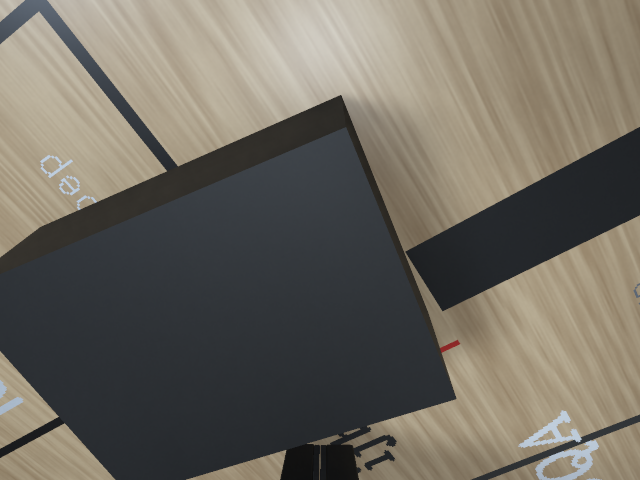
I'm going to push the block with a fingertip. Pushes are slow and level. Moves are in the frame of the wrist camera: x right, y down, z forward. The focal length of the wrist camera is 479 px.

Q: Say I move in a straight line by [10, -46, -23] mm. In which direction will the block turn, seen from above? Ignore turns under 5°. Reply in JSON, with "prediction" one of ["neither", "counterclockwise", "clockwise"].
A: {"prediction": "counterclockwise"}

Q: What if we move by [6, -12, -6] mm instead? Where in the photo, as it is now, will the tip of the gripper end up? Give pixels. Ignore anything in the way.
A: [343, 429]

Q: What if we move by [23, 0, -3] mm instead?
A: [408, 469]

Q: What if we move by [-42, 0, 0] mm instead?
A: [160, 466]
